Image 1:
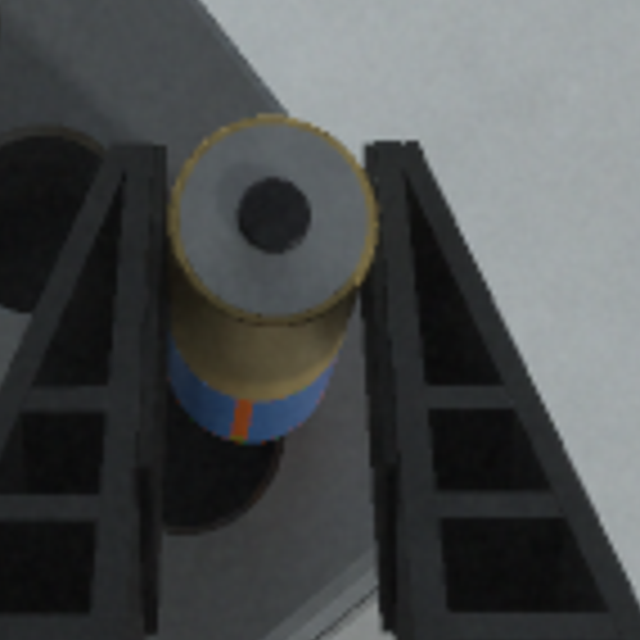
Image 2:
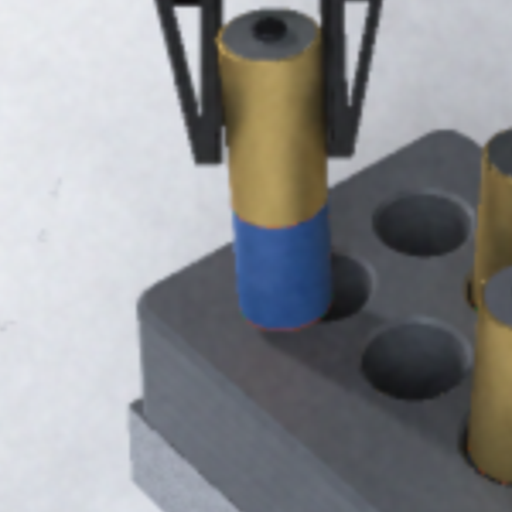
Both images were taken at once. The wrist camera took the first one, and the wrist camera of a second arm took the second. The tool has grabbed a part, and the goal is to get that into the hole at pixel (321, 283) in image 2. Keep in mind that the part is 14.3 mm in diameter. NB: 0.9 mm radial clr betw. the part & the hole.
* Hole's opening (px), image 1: (184, 426)
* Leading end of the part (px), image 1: (248, 356)
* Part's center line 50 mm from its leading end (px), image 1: (273, 218)
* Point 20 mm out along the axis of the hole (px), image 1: (175, 382)
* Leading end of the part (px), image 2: (286, 300)
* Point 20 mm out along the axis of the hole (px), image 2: (322, 185)
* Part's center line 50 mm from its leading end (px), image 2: (269, 33)
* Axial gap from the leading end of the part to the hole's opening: 1.9 mm
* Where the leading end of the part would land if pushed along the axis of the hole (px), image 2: (286, 309)
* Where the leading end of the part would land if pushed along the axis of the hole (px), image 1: (249, 360)

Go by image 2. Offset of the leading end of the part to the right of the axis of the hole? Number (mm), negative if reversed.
-5.5

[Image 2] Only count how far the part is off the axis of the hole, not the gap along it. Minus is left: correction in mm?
5.5 mm

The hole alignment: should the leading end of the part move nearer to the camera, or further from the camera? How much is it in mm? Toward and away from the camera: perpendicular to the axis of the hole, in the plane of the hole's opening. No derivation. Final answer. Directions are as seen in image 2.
Further, 5.6 mm

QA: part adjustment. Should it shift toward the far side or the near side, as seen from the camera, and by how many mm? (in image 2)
Far side, 5.6 mm

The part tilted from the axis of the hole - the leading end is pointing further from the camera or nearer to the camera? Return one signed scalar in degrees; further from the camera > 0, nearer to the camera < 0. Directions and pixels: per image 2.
-1

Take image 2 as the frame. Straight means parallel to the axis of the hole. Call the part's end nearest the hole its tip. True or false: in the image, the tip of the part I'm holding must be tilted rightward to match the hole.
False
